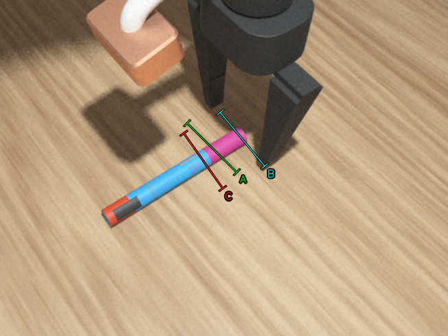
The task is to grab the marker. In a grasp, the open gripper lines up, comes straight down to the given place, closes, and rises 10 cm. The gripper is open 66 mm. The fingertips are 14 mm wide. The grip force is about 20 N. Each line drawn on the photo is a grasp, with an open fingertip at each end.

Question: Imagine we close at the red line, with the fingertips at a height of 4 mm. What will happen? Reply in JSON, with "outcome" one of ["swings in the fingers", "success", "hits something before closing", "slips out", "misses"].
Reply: {"outcome": "success"}
